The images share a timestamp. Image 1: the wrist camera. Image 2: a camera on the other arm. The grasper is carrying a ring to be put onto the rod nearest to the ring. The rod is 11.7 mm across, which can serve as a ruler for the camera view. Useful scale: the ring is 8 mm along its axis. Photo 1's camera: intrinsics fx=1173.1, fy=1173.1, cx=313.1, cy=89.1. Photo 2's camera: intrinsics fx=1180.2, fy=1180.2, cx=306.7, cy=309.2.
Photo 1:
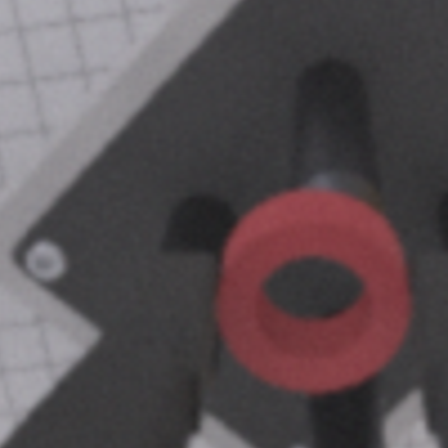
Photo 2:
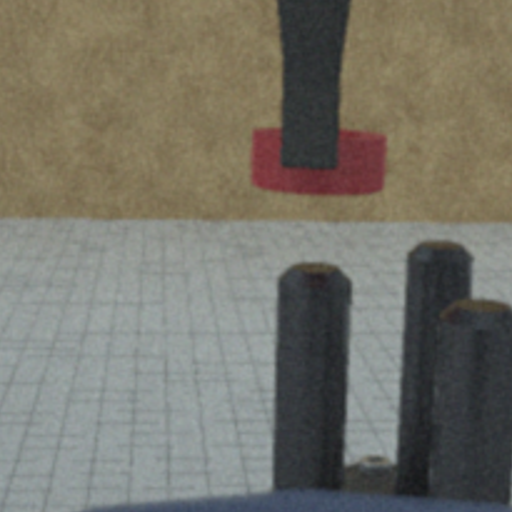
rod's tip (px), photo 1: [337, 223]
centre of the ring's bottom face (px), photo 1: [313, 272]
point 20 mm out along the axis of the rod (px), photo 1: [341, 304]
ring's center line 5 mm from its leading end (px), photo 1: [313, 294]
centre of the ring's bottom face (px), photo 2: [317, 186]
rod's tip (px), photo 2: [315, 267]
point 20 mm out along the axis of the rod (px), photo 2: [319, 137]
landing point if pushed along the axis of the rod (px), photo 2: [314, 271]
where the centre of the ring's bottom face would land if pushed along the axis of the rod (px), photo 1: [313, 222]

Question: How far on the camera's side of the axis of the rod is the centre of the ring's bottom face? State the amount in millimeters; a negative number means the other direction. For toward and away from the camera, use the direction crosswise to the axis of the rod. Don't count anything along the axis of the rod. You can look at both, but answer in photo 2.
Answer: +2.9

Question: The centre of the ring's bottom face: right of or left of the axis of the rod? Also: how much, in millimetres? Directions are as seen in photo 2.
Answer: left, 0.1 mm
